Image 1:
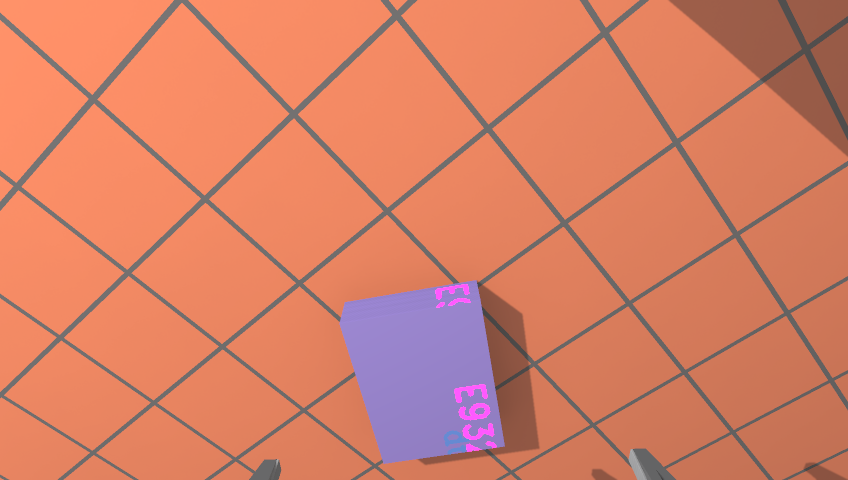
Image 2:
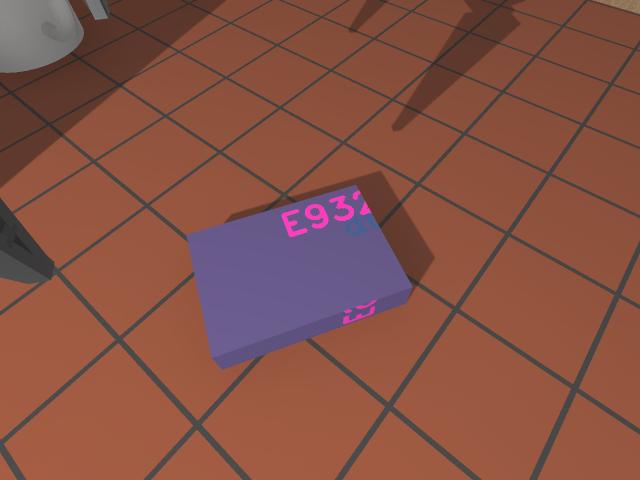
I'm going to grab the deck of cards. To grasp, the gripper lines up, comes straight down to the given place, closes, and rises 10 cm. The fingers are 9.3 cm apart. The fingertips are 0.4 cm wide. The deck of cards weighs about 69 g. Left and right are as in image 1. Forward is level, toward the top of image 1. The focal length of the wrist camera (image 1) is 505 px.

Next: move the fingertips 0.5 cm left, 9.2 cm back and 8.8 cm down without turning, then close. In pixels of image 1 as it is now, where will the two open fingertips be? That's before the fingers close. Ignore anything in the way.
[336, 450] and [521, 444]

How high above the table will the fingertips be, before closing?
1.0 cm

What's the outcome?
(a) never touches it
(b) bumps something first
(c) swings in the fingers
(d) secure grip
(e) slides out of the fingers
e

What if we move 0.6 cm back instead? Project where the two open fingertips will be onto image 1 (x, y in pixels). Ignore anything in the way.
[284, 479] and [627, 469]

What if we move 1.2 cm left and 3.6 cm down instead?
[270, 374] and [552, 366]
